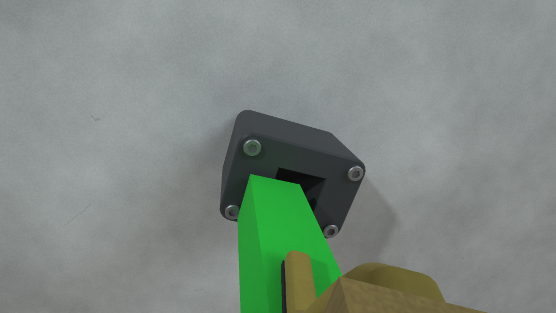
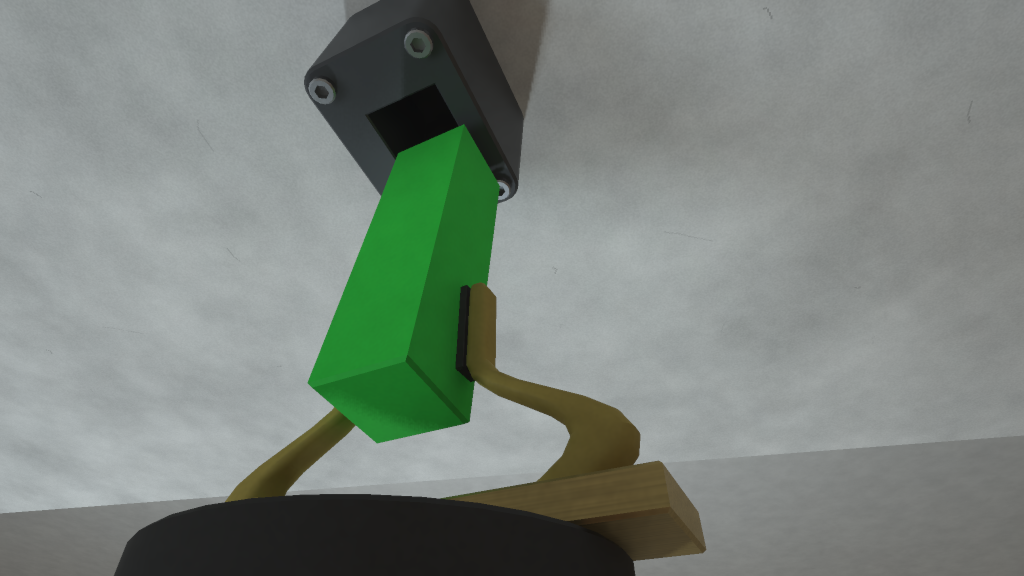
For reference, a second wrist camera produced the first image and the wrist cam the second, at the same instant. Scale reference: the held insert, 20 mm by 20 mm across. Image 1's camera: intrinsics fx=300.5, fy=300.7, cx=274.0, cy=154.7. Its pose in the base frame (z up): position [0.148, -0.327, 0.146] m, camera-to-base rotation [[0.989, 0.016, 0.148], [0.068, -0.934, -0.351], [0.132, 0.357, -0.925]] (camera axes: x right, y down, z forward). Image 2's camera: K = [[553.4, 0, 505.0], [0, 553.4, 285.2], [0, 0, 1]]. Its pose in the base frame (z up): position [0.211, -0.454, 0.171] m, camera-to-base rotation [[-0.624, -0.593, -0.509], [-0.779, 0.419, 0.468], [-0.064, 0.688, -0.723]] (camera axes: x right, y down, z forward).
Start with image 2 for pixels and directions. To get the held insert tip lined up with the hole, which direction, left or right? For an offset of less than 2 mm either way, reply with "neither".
Left

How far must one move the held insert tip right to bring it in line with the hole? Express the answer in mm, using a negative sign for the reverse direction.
-10.0

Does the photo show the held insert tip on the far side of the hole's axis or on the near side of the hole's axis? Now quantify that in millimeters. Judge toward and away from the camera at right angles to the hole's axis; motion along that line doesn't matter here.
5.3 mm to the far side

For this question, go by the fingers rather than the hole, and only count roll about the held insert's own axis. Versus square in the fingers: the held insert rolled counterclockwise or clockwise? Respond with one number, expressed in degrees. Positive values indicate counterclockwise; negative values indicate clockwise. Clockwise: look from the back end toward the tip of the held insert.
0

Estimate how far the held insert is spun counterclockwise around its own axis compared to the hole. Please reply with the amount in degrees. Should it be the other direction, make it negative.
1

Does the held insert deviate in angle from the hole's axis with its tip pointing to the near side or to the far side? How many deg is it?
0°

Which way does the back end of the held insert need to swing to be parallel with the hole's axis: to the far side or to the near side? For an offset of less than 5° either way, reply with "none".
none

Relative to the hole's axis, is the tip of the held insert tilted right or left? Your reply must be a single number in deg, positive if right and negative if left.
0
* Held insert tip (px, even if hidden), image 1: (268, 200)
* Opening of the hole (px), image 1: (294, 195)
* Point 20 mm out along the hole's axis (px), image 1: (306, 223)
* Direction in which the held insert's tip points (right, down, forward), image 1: [-0.13, -0.36, 0.92]
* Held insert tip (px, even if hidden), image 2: (450, 168)
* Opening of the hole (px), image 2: (420, 134)
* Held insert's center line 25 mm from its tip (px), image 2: (435, 224)
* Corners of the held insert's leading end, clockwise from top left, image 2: (402, 152), (463, 126), (496, 183), (438, 206)
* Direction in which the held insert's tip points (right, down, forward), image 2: [0.06, -0.69, 0.72]
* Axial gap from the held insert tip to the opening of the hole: 2.7 mm
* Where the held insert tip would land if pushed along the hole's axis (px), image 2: (451, 163)
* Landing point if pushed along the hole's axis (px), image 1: (267, 197)
